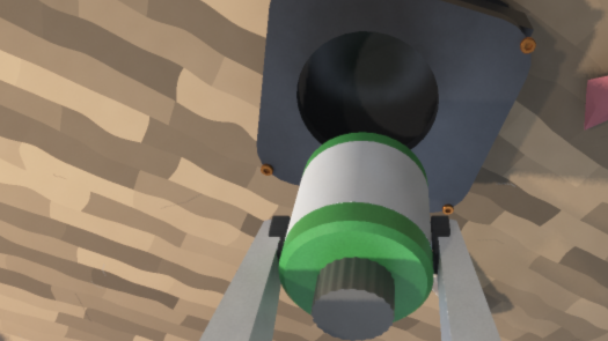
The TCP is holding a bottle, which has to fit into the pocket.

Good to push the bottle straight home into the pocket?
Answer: No. Tilt the bottle's rear end 2.3° away from the viewer, pivoting on its leading end. Shift the bottle 20.2 mm toward the viewer. Then push it straight in.
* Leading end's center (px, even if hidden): [365, 184]
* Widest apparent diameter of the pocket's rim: 143 px
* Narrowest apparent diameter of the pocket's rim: 129 px
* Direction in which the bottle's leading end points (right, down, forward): [0.02, -0.68, 0.74]
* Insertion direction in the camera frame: [0.01, -0.71, 0.71]
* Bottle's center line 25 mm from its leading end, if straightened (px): [362, 230]
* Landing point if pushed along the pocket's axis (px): [368, 147]
